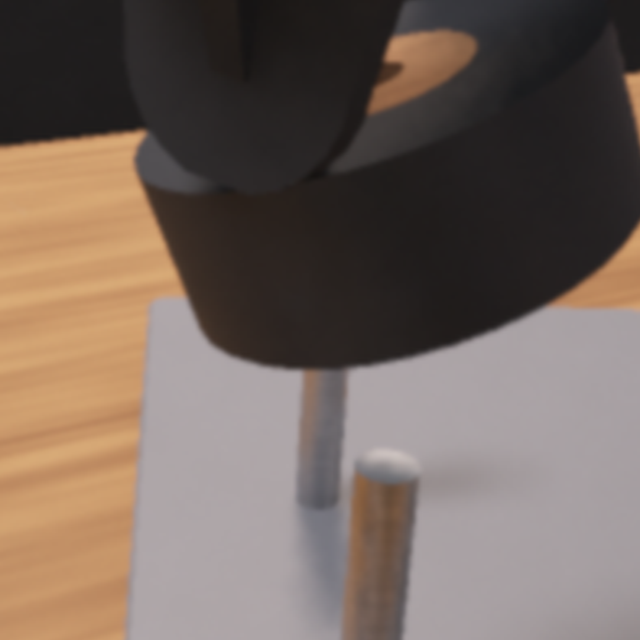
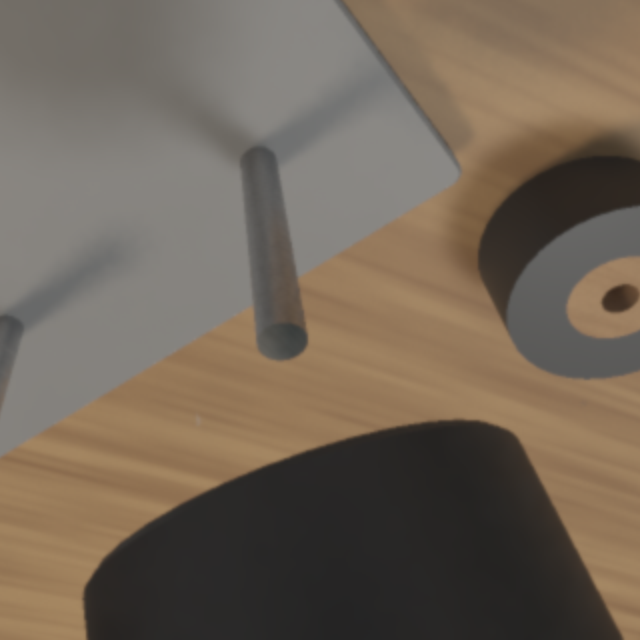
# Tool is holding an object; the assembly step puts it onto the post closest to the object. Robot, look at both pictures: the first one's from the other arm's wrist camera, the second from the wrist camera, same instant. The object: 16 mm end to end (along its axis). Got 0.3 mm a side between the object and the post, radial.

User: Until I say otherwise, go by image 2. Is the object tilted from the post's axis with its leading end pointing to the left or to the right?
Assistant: Left

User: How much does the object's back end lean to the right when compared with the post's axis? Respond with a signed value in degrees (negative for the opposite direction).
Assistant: 10.6

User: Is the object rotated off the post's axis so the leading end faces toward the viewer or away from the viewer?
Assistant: Toward

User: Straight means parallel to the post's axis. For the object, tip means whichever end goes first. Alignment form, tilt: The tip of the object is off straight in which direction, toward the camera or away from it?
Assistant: The tip is off straight by 19.1° toward the camera.

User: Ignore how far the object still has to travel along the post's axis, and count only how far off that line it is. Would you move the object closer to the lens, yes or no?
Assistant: No

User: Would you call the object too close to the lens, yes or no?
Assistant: Yes
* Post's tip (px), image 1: (387, 466)
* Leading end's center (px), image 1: (419, 249)
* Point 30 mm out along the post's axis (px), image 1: (415, 160)
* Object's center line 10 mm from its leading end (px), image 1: (385, 145)
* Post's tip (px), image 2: (282, 341)
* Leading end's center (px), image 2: (308, 520)
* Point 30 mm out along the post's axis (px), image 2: (319, 622)
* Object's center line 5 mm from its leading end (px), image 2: (327, 583)
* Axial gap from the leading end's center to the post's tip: 22.2 mm
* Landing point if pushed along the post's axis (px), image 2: (283, 334)
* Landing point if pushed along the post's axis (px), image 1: (398, 470)
